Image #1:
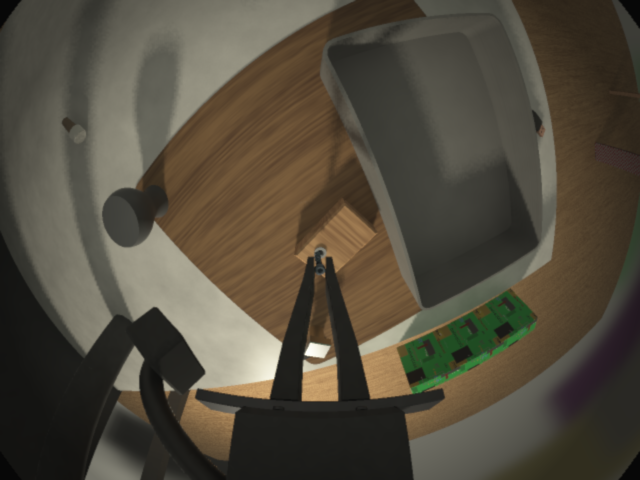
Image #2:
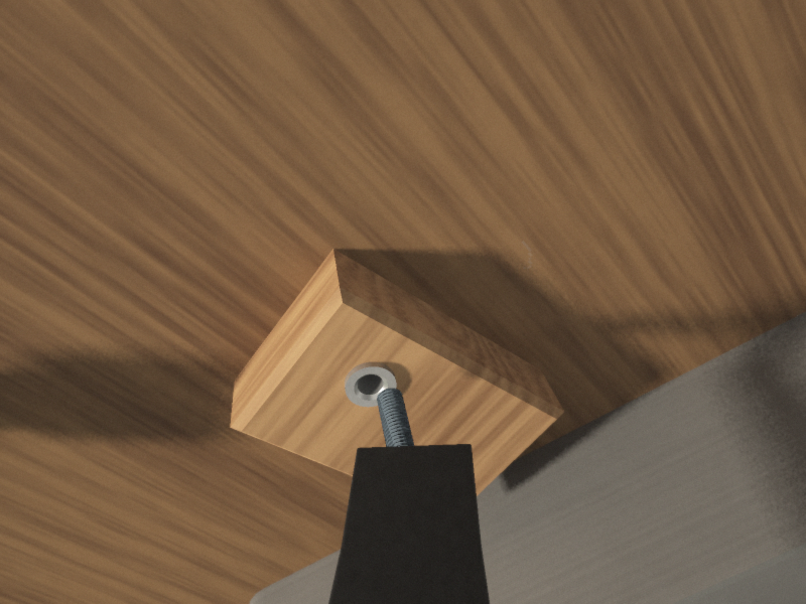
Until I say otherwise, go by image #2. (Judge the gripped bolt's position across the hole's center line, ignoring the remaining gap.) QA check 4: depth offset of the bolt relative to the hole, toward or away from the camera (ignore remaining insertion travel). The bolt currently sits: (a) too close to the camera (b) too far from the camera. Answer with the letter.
a
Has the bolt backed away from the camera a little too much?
No
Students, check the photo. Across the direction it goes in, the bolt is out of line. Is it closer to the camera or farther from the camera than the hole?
Closer
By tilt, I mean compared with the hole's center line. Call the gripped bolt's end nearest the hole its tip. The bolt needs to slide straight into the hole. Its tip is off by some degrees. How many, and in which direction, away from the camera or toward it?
3 degrees, toward the camera.
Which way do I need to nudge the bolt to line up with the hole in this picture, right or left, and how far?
Left, 3 mm
